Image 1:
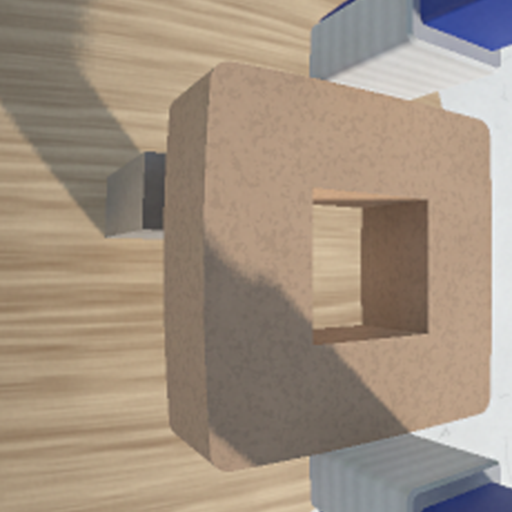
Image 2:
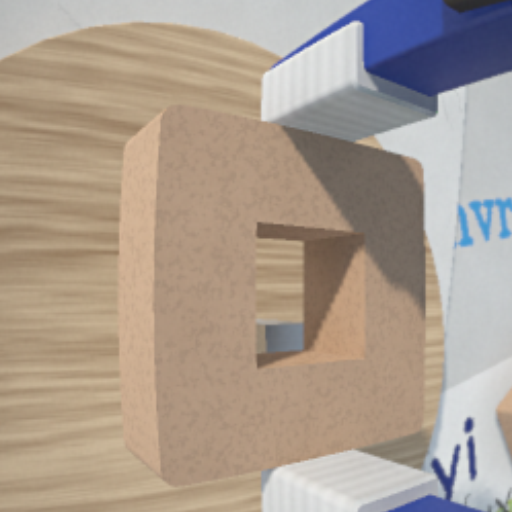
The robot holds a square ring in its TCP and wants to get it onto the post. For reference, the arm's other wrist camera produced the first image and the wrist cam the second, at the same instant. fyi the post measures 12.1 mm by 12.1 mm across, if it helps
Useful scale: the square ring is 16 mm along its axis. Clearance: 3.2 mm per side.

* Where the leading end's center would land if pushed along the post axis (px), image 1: (266, 266)
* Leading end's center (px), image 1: (311, 266)
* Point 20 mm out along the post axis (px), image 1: (231, 174)
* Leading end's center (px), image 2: (256, 295)
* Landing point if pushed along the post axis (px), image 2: (219, 295)
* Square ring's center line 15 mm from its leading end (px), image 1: (372, 266)
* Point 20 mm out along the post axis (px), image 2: (356, 364)
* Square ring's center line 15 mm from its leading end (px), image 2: (312, 295)
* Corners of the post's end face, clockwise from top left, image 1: (145, 151), (215, 157), (213, 231), (142, 229)
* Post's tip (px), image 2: (291, 354)
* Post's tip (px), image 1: (179, 192)
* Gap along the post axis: 14 mm
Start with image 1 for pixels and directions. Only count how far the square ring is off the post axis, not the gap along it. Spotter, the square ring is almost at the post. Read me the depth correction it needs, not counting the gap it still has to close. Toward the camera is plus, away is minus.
+14 mm
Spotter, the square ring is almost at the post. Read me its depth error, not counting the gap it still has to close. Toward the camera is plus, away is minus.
-14 mm
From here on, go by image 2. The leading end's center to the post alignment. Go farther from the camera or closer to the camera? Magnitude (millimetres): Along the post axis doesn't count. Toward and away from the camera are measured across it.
Farther, 17 mm
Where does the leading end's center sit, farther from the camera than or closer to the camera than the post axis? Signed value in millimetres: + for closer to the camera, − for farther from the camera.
17
